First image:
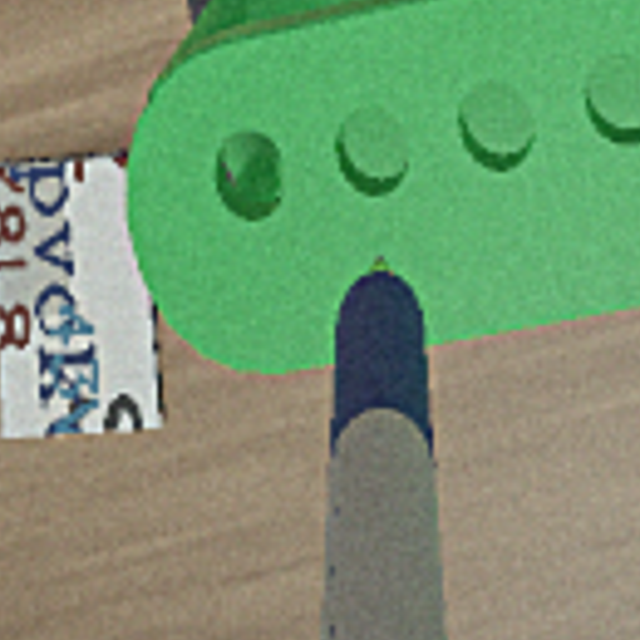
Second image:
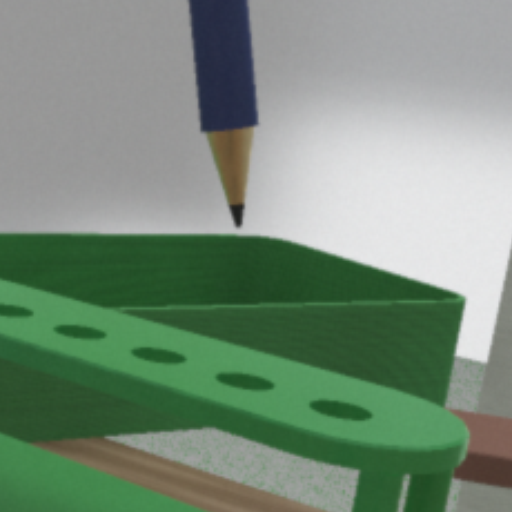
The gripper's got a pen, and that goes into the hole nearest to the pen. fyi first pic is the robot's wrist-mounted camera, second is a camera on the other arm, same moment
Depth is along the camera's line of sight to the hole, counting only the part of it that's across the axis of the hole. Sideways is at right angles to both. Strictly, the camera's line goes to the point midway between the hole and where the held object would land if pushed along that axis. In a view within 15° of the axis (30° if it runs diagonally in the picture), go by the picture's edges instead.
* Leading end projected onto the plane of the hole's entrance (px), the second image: (216, 371)
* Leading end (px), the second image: (238, 228)
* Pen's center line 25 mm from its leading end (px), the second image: (221, 31)
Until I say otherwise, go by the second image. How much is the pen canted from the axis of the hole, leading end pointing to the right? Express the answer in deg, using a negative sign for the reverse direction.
14
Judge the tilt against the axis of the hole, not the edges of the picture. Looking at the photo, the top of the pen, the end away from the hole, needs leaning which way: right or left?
right
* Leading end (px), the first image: (379, 261)
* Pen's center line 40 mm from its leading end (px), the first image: (382, 532)
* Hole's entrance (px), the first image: (372, 150)
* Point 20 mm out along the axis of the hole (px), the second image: (269, 231)
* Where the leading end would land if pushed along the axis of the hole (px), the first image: (414, 146)
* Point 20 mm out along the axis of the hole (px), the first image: (329, 269)
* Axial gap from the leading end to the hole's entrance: 19.5 mm
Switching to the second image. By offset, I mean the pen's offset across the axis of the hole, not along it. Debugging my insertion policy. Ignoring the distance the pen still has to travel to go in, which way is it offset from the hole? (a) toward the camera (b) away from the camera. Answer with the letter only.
b
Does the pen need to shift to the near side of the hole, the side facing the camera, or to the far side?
near
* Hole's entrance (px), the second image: (244, 381)
